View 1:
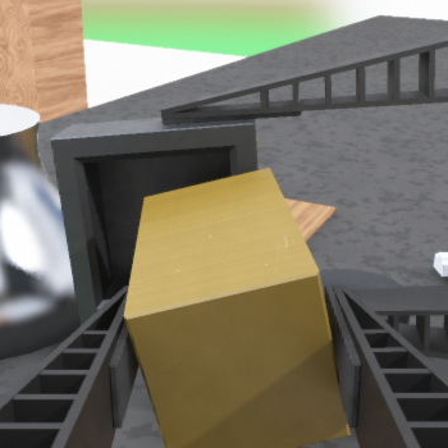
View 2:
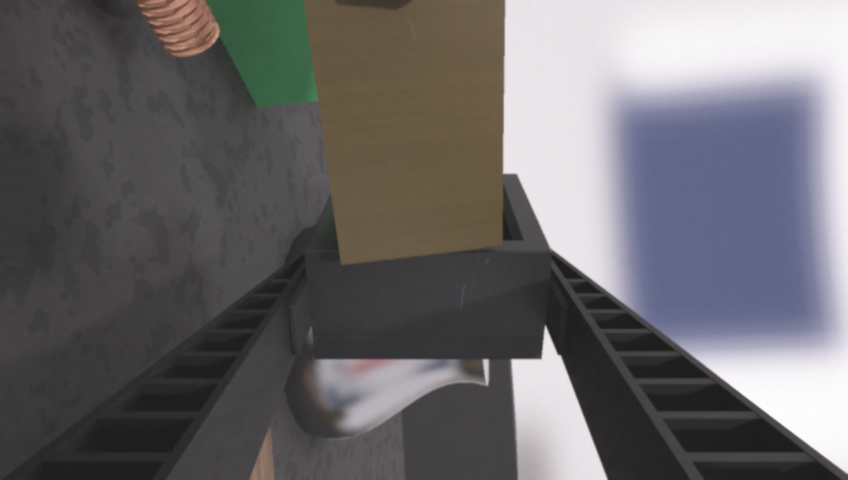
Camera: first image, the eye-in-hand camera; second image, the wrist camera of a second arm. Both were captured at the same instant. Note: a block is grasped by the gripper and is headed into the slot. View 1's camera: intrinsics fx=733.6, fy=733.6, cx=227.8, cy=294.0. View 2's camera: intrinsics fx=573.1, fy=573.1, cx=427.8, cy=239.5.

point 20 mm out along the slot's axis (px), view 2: [428, 132]
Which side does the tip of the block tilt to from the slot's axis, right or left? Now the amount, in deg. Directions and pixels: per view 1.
left, 4°
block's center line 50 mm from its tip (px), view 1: [232, 313]
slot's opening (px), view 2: [428, 205]
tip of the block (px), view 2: [412, 221]
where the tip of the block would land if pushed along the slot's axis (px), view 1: [221, 239]
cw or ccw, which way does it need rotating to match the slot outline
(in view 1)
cw
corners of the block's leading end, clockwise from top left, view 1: [146, 198], [267, 169], [291, 281], [177, 308]
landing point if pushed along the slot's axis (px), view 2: [413, 229]
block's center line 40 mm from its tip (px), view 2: [401, 52]
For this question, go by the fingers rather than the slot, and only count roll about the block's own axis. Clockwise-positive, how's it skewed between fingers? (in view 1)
-12°
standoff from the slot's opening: 2 mm
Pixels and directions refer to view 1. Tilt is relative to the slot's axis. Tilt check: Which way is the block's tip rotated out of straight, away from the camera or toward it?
The tip is rotated 2° toward the camera.
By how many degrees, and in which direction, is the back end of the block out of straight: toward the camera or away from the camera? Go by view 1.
2°, away from the camera
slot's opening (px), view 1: [163, 230]
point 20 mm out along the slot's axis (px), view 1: [156, 250]
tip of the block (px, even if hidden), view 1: [221, 241]
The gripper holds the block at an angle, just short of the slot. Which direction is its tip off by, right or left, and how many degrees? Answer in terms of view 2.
Right, 3 degrees
